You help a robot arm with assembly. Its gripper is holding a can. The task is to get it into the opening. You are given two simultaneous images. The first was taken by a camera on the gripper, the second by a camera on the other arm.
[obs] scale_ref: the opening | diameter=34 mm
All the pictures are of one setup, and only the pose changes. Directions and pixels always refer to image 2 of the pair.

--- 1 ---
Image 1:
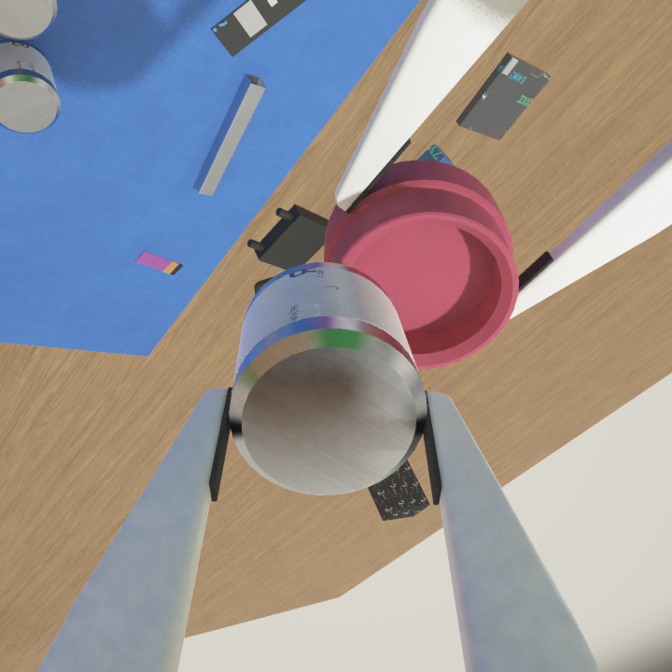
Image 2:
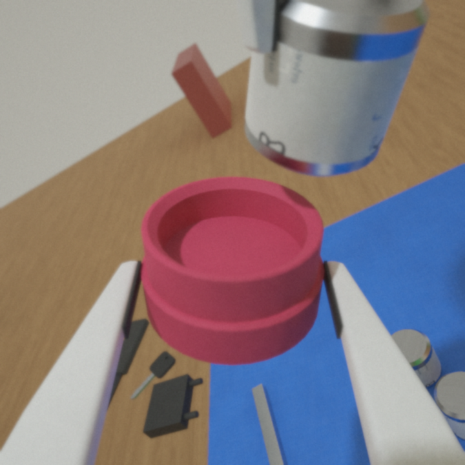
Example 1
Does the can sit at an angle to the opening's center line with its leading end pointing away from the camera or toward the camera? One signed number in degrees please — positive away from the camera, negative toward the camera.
10
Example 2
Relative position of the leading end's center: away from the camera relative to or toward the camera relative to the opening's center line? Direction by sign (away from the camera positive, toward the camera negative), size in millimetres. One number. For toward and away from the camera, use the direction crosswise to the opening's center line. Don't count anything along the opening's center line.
14.4
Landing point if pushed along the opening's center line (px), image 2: (304, 190)

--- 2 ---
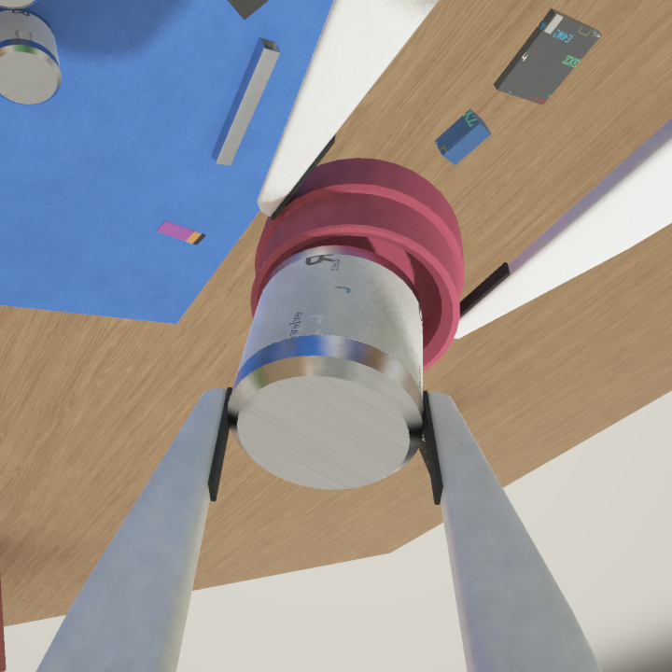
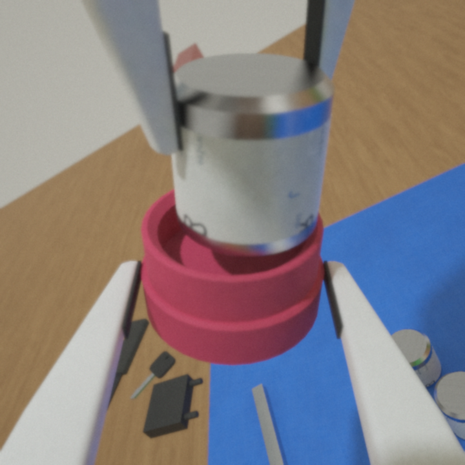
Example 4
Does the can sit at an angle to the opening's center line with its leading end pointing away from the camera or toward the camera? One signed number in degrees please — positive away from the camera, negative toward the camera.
0
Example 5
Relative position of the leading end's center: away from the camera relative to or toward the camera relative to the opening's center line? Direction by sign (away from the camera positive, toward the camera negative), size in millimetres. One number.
-0.3
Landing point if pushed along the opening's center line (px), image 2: (246, 220)

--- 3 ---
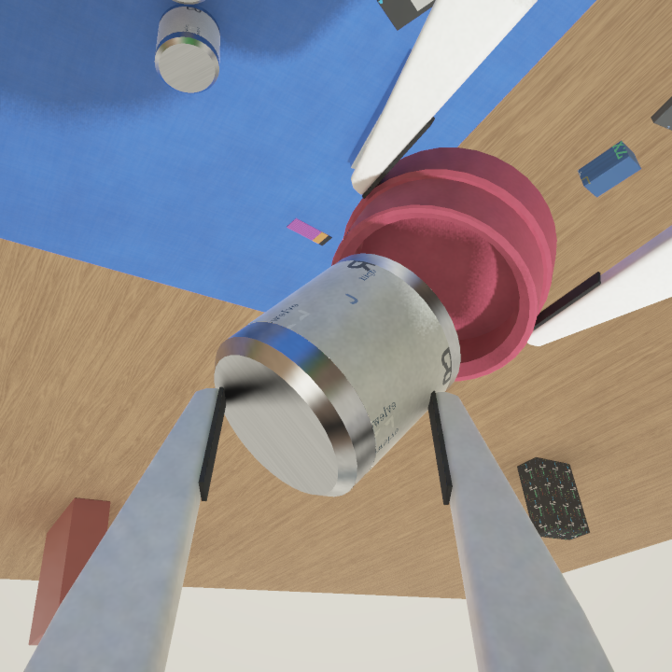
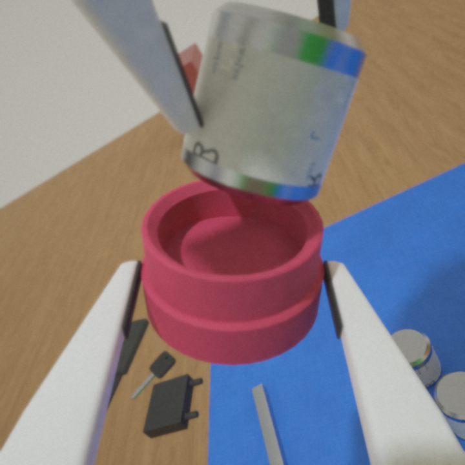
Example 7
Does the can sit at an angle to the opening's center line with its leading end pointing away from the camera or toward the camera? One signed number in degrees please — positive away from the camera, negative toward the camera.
-14
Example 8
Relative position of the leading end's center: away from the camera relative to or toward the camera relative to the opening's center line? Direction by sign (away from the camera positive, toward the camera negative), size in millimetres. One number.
2.7
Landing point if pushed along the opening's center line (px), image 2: (246, 212)
